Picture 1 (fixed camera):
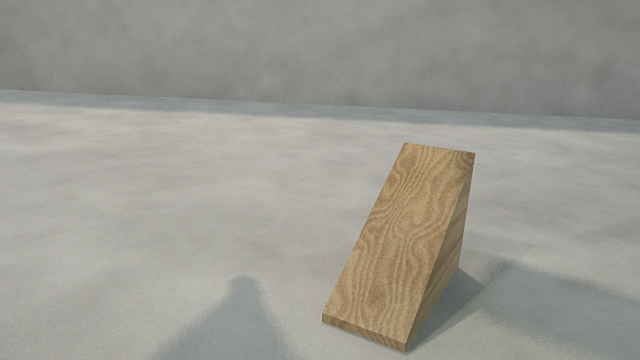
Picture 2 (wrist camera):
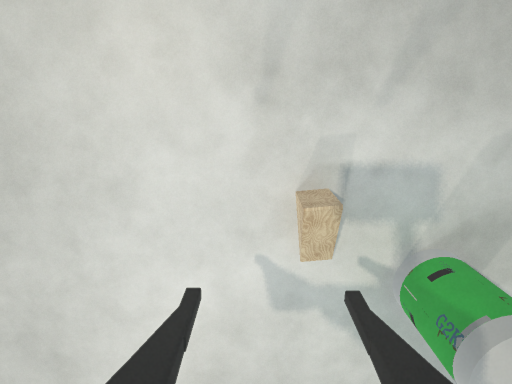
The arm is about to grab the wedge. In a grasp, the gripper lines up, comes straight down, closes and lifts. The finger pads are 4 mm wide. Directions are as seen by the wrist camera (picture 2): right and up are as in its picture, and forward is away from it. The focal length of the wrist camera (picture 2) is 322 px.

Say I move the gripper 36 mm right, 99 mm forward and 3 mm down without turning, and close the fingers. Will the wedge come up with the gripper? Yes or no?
No
